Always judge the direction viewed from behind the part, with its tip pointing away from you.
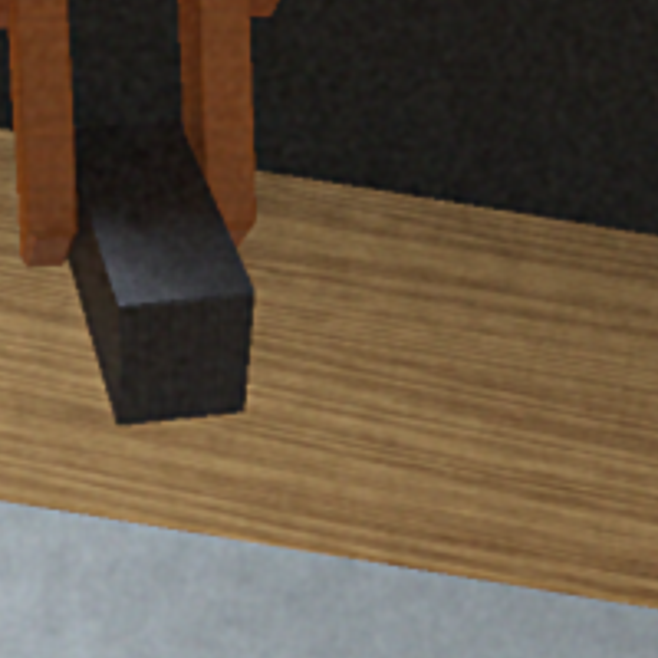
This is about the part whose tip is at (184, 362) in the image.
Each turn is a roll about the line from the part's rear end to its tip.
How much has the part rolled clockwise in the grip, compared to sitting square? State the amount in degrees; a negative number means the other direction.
2.4
